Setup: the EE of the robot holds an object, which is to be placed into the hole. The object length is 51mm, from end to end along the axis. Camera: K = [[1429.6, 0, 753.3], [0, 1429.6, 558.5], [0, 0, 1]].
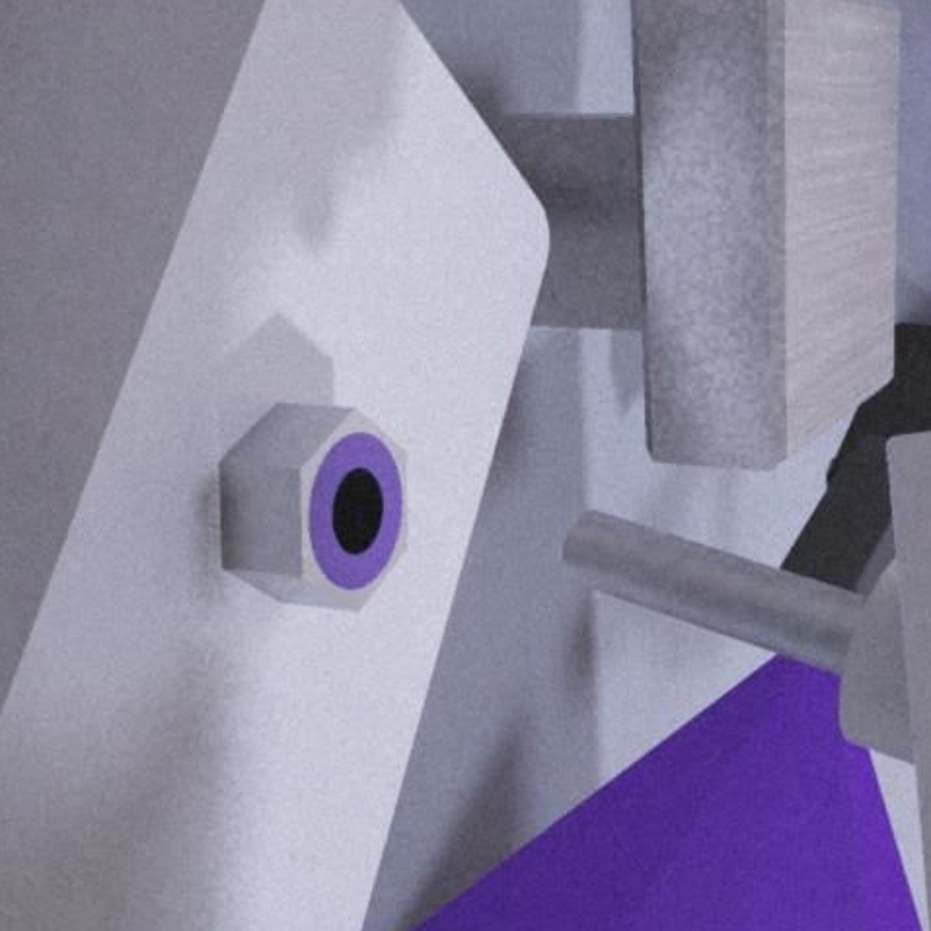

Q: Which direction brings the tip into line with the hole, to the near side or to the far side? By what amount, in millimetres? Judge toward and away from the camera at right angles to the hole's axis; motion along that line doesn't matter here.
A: Near side, 3 mm

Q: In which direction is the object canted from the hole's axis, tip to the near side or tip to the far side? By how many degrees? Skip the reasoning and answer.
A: Far side, 6 degrees

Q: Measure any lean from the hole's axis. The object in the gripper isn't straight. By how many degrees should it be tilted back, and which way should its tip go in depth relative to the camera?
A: 6°, tip toward the camera

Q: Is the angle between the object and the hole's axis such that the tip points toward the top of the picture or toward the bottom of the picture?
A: Up

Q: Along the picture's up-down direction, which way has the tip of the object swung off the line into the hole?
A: Upward
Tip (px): (574, 542)
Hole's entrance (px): (357, 511)
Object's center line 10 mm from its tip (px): (739, 597)
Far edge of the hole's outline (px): (382, 513)
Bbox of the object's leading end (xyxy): [559, 517, 590, 568]
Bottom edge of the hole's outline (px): (353, 554)
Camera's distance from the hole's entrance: 7.9 cm
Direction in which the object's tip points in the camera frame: [-0.87, -0.28, 0.41]
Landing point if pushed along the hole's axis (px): (387, 524)
